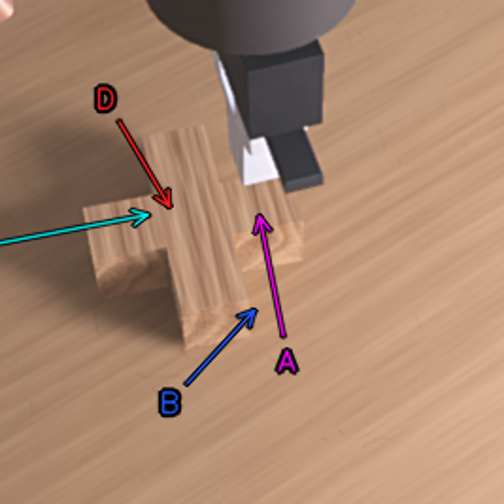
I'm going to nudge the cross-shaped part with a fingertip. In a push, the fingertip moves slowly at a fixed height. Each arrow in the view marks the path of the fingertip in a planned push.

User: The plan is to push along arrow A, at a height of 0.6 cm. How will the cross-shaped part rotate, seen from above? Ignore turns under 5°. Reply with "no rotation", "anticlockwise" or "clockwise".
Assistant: anticlockwise
